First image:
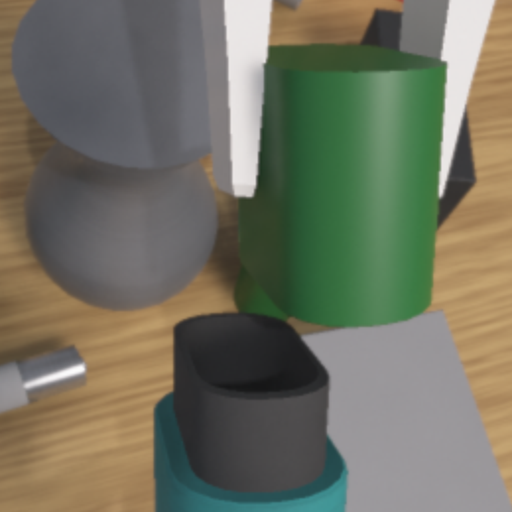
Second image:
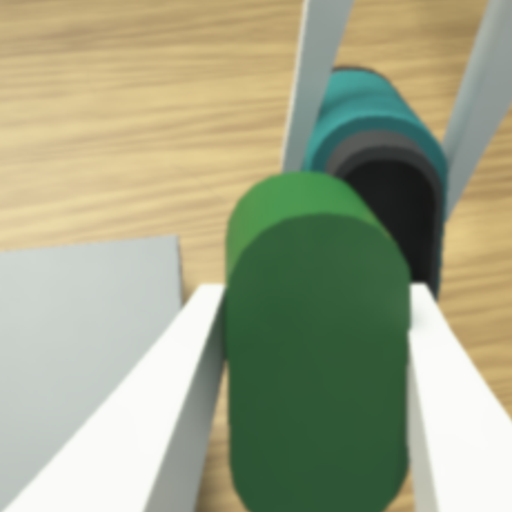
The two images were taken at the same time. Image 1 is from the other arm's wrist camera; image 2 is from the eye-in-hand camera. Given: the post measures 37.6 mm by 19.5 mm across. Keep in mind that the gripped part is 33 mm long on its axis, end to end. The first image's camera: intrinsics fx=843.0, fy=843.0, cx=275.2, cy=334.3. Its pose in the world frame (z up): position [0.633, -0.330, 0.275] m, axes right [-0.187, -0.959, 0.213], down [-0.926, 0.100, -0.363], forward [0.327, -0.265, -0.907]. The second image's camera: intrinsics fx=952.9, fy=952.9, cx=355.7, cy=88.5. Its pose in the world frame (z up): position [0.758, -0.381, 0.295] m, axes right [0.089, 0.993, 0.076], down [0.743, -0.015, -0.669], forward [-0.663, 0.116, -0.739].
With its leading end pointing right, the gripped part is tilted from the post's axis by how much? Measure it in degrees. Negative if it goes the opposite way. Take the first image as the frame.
2

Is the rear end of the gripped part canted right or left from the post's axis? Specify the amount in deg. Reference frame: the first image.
left, 2°
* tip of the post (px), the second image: (382, 255)
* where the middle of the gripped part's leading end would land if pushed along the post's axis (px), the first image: (325, 335)
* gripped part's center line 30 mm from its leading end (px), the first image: (332, 75)

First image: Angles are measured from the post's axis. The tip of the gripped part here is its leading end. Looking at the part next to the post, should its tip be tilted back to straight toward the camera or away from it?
Its tip should be tilted back toward the camera.

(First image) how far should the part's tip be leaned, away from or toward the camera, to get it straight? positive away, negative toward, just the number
-5°
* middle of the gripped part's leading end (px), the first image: (328, 277)

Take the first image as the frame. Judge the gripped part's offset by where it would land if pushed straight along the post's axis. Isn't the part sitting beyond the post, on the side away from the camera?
Yes
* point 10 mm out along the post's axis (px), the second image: (388, 275)
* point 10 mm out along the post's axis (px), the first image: (247, 285)
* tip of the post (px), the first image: (246, 349)

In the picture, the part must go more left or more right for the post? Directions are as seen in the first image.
More left

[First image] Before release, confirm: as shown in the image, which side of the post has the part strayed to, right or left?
Right
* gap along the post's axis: 9.6 mm

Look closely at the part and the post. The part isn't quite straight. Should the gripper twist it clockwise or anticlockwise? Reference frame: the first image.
clockwise

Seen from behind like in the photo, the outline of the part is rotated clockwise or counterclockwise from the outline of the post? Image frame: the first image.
counterclockwise
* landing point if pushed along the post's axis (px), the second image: (298, 279)
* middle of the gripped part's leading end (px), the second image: (299, 300)
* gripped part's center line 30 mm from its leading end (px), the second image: (318, 369)

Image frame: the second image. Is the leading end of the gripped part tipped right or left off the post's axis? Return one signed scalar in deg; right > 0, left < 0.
-4

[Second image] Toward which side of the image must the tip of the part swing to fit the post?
Right
